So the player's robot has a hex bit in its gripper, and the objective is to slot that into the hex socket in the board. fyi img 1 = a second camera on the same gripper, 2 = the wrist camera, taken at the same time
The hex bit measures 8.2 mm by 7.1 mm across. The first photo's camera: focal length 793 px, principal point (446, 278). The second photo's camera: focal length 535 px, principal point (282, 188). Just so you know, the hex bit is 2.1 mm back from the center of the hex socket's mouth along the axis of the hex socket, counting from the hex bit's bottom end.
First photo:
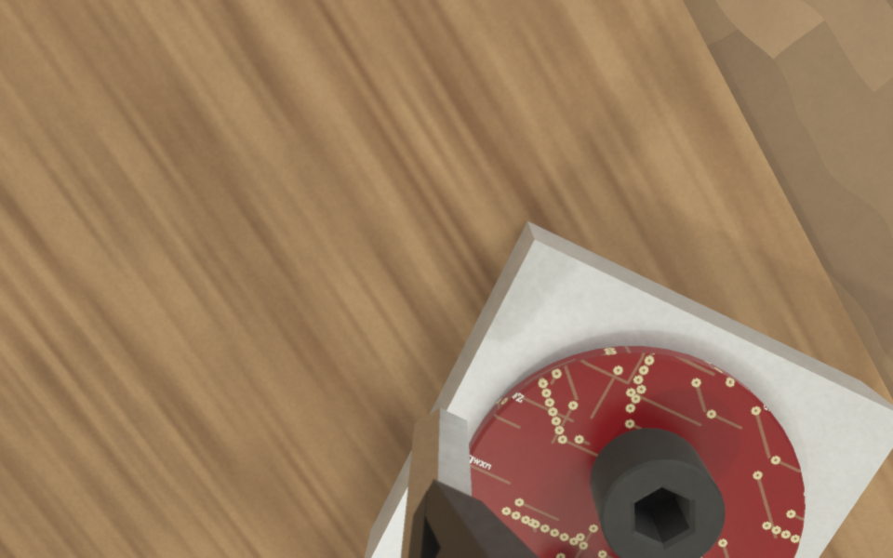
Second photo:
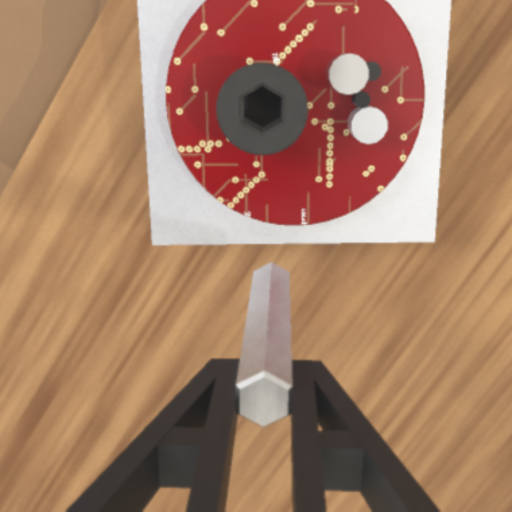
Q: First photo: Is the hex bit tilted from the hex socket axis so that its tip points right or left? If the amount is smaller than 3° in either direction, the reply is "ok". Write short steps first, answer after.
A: Tip at (441, 434)
10 mm back along its center line: (441, 467)
If it were straight, that would be at (438, 469)
The difference has a component of 3.0 px right
At about 8.03 px/mm, that's 3.0 / 8.03 = 0.4 mm
Its tail end leans asin(0.4 / 10) = 2° that way, so its tip points left
So: ok
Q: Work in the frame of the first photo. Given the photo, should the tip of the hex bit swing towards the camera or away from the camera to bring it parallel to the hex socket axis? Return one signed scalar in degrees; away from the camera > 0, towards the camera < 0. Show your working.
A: If it were straight, the hex bit would be seen about 25° from end-on
It's seen about 23° from end-on
Its tail end leans 25 - 23 = 2° towards the camera, so its tip points away from the camera
So: -2
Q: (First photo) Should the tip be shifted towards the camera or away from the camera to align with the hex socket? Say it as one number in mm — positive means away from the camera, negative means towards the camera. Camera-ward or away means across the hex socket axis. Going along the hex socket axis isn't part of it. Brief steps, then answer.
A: Tip at (441, 434), hex socket at (663, 517)
Gap along the axis ≈ 2.1 mm
Pushed straight in, it lands at (442, 428)
Its miss has a component of 127.1 px towards the camera
Scale that way ≈ 6.55 px/mm
Offset = 127.1 / 6.55 = 19.4 mm
So: +19.4
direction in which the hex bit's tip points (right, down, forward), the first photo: [0.00, -0.21, 0.98]
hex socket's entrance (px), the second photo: (262, 110)
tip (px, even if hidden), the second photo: (271, 280)
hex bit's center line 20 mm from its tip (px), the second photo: (268, 327)
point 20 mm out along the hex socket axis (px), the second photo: (261, 121)
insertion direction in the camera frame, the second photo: [-0.03, -0.23, 0.97]
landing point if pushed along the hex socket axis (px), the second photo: (271, 276)
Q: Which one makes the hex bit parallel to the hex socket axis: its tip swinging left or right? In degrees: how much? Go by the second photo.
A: 2° left
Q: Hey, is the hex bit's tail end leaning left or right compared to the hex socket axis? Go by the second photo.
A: left
